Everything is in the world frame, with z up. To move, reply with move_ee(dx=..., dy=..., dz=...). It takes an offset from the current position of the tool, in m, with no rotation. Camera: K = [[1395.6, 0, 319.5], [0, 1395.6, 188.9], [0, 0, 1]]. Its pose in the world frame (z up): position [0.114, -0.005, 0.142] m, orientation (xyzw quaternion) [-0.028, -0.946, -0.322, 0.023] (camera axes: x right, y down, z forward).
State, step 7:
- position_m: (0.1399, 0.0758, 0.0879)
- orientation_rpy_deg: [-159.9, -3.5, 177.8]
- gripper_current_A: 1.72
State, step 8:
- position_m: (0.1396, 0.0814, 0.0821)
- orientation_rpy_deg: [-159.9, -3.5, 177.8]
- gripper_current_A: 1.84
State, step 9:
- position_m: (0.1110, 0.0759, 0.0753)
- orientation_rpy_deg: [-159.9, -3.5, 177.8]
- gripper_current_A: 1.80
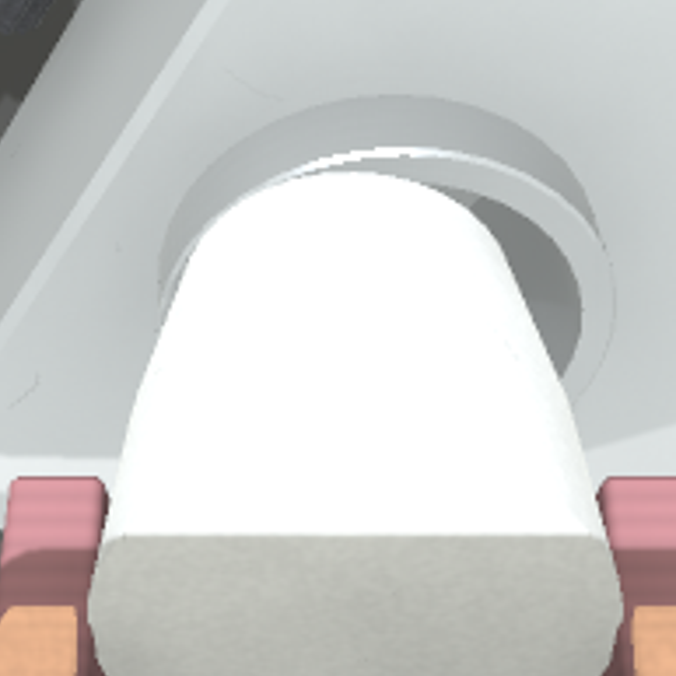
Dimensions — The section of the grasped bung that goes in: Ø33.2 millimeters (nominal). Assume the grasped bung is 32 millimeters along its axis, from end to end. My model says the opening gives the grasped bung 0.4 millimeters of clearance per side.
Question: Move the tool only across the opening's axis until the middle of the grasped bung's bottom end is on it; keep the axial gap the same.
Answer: move_ee(dx=-0.0035, dy=0.0051, dz=0.0000)
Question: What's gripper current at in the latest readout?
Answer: 1.80 A
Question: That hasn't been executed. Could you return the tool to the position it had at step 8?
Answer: move_ee(dx=0.0286, dy=0.0055, dz=0.0068)
